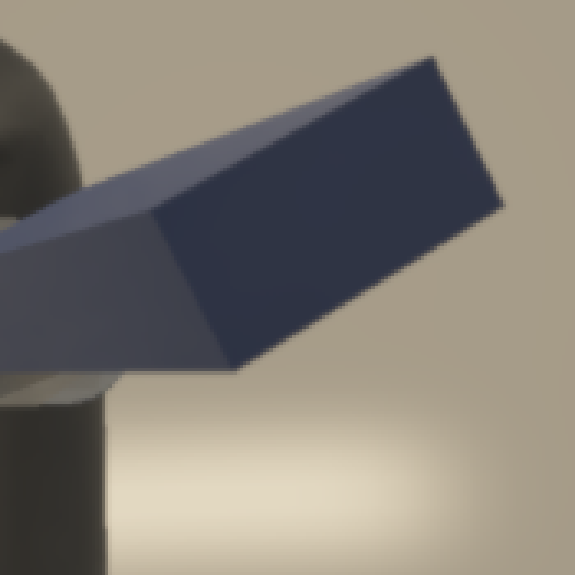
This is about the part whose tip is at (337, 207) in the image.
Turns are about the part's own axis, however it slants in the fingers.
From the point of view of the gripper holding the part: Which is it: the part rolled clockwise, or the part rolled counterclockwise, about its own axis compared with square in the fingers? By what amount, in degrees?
Clockwise, 29 degrees
